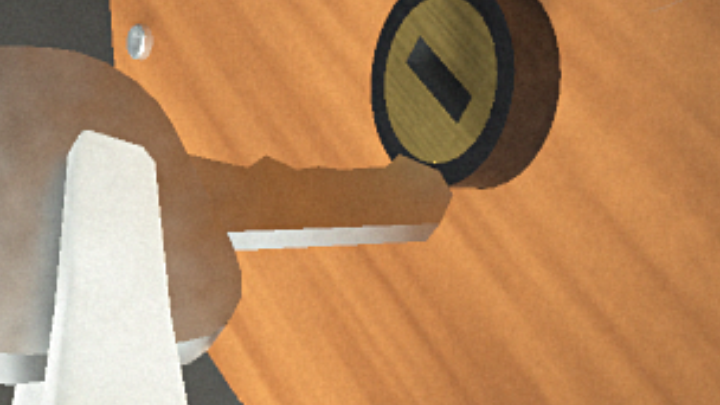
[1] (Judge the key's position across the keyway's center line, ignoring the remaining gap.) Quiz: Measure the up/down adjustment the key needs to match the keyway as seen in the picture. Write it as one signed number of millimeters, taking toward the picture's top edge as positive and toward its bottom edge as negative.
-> +9.0 mm
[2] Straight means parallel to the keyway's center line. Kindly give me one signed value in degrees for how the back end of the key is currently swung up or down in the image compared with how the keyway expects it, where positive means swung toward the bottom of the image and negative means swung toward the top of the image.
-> +2°
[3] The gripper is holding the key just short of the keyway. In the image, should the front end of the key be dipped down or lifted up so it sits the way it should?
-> down
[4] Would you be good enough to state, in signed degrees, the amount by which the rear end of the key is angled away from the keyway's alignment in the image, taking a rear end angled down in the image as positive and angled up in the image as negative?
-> +2°
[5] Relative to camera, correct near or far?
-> Far
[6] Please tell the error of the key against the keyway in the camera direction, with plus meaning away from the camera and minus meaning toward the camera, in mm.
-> -7.2 mm
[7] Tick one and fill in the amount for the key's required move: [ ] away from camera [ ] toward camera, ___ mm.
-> Away from camera, 7.2 mm
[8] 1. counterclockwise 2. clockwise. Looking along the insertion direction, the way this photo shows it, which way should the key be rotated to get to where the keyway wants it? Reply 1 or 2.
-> 1
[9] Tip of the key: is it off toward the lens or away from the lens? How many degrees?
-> Away from the lens, 2°
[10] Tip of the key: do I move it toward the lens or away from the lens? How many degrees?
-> Toward the lens, 2°
